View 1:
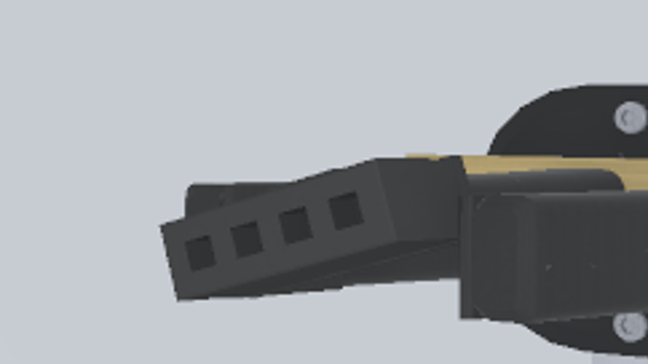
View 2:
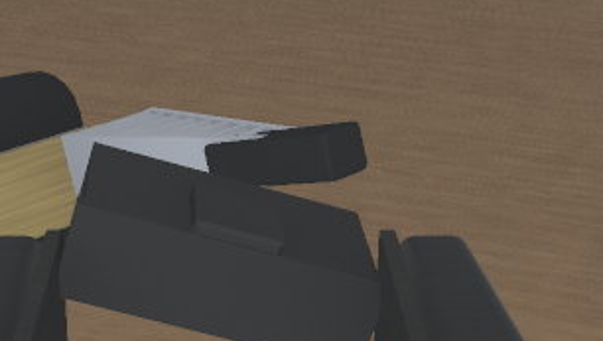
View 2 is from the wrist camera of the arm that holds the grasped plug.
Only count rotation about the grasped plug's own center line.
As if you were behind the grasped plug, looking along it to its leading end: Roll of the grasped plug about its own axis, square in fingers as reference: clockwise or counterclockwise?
clockwise
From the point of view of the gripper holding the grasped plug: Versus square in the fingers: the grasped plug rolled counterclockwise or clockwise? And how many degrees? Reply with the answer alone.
clockwise, 17°
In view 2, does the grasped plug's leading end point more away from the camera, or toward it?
away
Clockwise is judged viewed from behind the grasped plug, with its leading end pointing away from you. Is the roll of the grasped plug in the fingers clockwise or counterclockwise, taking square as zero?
clockwise
